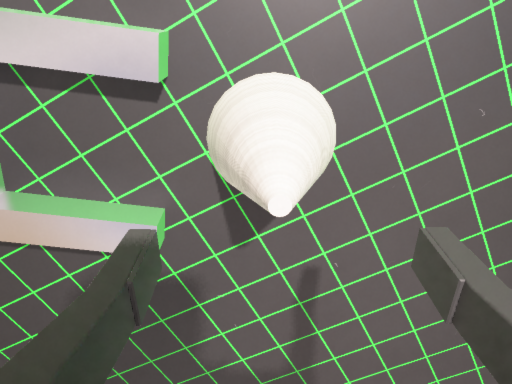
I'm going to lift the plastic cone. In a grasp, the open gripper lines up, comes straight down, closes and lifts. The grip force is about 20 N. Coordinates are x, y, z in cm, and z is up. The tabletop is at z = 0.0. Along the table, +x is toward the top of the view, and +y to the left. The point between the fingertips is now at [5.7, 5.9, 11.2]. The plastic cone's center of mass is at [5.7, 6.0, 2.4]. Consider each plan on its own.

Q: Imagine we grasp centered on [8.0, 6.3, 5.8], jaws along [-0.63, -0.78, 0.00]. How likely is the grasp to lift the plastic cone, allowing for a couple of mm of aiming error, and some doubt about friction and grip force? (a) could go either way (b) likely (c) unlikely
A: c

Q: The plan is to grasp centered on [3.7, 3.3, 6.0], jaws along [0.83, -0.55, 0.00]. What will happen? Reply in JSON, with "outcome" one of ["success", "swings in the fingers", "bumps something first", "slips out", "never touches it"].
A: {"outcome": "never touches it"}

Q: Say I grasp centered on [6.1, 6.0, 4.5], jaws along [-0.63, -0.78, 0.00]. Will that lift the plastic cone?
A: Yes.

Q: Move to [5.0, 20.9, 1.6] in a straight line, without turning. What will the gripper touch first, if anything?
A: The plastic cone

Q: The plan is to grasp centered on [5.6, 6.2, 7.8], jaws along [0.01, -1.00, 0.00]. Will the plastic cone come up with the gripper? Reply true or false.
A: true

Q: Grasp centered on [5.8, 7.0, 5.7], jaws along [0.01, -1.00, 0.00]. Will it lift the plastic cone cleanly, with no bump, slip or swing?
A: Yes

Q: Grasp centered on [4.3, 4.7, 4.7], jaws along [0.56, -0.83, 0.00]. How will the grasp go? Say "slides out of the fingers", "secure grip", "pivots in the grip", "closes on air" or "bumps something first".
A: slides out of the fingers

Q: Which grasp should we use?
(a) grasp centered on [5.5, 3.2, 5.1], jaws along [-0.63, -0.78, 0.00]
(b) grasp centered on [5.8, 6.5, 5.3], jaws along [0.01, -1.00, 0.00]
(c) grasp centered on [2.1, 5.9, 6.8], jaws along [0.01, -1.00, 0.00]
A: (b)

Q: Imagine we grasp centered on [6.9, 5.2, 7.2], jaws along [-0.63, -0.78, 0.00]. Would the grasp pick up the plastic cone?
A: No.

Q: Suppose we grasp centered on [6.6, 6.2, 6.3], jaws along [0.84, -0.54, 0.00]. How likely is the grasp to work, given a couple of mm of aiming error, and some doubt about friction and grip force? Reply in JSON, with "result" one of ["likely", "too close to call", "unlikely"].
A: {"result": "likely"}
